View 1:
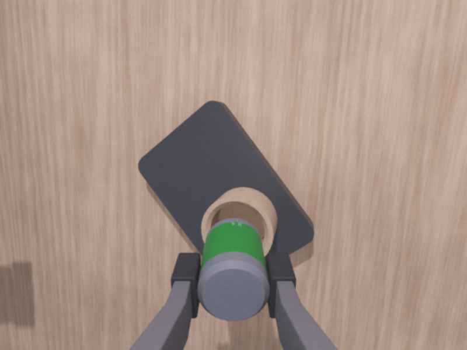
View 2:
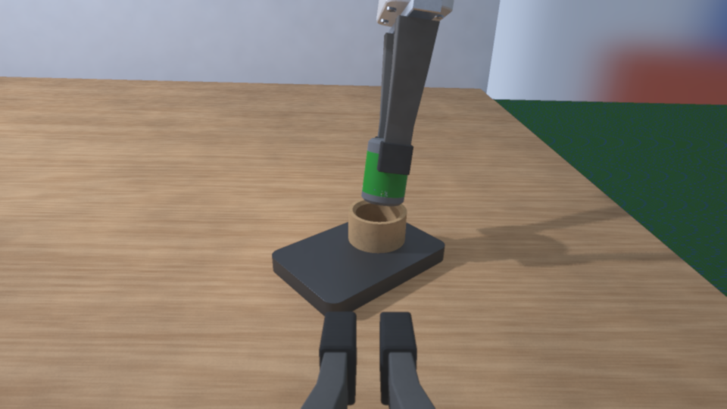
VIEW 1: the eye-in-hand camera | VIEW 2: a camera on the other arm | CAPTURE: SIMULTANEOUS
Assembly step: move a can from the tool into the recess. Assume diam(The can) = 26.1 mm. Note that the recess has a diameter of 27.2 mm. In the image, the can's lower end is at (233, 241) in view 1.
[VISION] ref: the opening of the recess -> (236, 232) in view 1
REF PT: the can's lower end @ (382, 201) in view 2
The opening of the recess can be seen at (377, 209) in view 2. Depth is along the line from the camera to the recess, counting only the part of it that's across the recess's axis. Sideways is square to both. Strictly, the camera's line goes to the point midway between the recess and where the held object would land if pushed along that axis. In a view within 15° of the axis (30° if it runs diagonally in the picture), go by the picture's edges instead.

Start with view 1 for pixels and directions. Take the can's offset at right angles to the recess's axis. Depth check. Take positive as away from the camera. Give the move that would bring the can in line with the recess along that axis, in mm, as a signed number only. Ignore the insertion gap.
-2.1
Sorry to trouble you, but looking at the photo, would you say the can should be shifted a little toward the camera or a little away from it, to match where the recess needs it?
toward
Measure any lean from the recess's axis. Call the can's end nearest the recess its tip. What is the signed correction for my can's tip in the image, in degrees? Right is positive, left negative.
15°
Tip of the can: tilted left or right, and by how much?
Left by 15°
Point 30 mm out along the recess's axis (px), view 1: (218, 260)
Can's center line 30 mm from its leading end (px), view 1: (233, 282)
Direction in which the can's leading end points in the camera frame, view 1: [0.00, -0.30, 0.95]
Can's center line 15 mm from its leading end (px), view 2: (385, 177)
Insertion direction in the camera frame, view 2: [-0.03, 0.90, 0.44]
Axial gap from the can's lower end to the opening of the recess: 5.5 mm
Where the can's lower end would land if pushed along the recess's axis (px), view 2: (381, 209)
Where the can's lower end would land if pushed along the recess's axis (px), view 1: (236, 237)
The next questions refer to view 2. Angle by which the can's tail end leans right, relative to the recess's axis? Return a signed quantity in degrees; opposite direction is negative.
5
